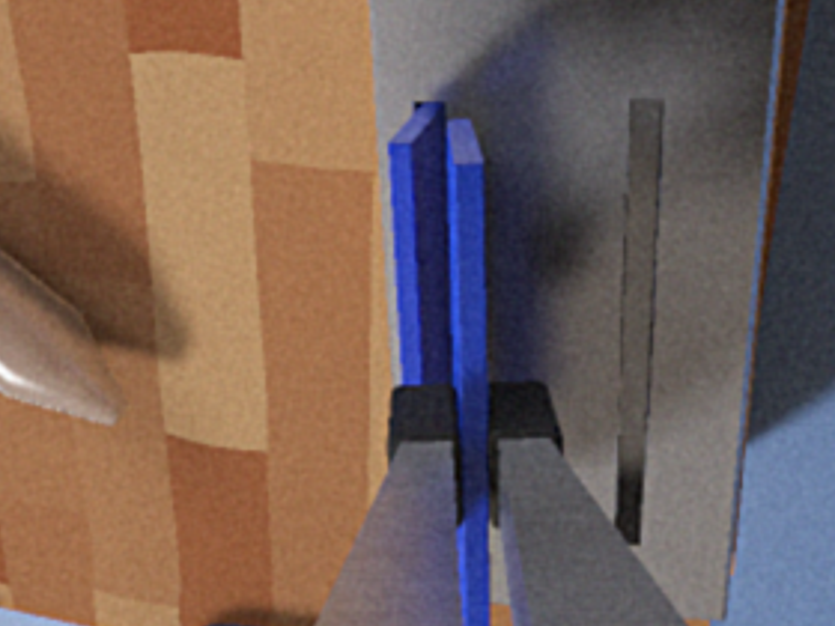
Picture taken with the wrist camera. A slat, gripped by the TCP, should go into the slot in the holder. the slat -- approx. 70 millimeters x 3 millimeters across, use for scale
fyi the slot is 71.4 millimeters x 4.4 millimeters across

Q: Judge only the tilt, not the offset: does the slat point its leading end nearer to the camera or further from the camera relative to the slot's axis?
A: Further

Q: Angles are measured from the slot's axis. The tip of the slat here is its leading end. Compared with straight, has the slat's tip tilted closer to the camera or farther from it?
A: Farther from the camera.
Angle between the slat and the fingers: 0°

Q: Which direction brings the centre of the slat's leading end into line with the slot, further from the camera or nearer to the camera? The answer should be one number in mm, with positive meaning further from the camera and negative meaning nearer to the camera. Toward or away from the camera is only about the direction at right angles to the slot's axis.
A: -3.2
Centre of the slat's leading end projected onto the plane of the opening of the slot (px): (477, 334)
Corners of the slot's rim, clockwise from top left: (630, 101), (663, 101), (641, 546), (613, 545)
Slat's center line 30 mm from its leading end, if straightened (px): (425, 480)
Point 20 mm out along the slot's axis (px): (634, 404)
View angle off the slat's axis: 20°
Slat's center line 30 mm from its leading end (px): (473, 461)
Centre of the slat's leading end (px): (464, 372)

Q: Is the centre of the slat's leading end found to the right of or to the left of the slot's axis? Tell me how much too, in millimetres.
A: Left, 23.6 mm

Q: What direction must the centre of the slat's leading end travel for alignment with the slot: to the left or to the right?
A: Right
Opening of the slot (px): (636, 344)

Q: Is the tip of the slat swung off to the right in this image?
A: No.

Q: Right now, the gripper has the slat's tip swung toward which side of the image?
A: Left
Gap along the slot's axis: 13.9 mm
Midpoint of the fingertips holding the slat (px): (469, 427)
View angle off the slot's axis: 23°
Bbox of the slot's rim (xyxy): [613, 101, 663, 546]
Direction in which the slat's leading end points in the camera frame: [-0.01, -0.35, 0.94]
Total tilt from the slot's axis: 12°
